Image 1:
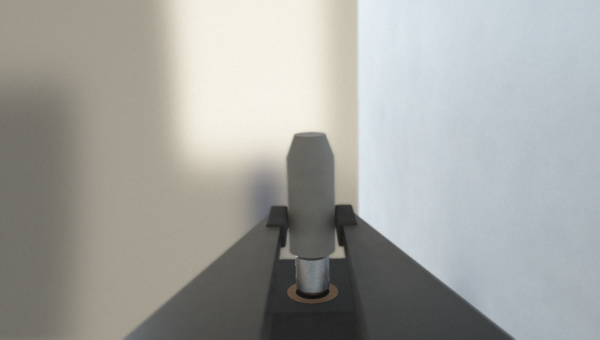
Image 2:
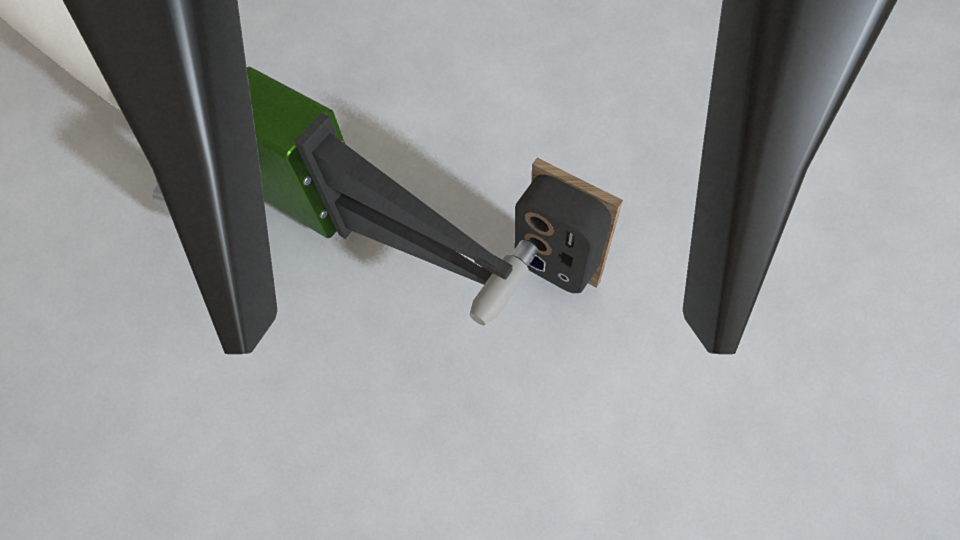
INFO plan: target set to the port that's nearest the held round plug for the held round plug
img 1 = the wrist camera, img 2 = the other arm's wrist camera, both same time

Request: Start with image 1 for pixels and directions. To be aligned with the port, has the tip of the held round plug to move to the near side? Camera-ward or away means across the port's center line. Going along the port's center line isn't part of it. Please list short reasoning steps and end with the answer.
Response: Image 1: leading end at [312, 290], port at [312, 291]
Image 2: leading end at [530, 244], port at [537, 244]
Let g be the gap along the axis, d the offset away from image 1's camera, and s the offset to the right in image 1
s ≈ 0.1 mm
In image 1 it looks 0.5 mm out along the axis: 0.9 g + 0.43 d = 0.5
In image 2 it looks -3.1 mm across the axis (right is positive): 0.97 d + 0.25 s = -3.1
Solving: g = 2.1 mm, d = -3.2 mm
Final answer: no
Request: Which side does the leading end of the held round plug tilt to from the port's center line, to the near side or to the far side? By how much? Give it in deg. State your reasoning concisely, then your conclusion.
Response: If it were straight, the held round plug would be seen about 65° from end-on
It's seen about 65° from end-on
Its tail end leans 65 - 65 = 0°
Final answer: 0 deg
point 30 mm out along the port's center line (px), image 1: [310, 204]
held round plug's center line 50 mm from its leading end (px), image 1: [309, 137]
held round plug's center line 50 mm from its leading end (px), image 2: [478, 318]
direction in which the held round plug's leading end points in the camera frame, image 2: [0.55, -0.75, 0.36]
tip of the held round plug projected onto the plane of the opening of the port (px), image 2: [532, 241]
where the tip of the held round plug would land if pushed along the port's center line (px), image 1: [313, 295]
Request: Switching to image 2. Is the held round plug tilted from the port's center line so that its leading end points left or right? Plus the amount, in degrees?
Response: 0 deg
